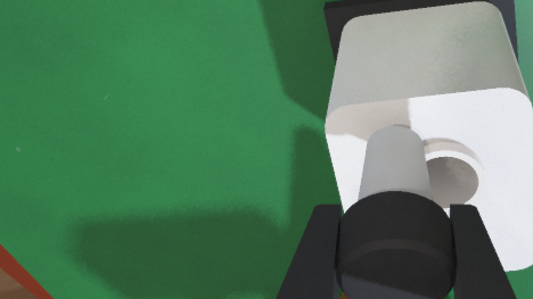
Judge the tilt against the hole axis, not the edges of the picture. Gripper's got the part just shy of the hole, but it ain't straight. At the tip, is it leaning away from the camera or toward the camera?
Toward

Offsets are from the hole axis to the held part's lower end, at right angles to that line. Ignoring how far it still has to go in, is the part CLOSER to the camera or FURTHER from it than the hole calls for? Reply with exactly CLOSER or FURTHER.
CLOSER

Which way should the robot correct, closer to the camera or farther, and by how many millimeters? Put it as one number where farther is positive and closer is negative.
+12.2 mm

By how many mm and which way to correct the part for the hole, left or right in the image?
10.5 mm right

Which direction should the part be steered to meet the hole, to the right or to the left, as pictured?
It should be steered to the right.

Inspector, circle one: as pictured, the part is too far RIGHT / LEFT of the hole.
Left
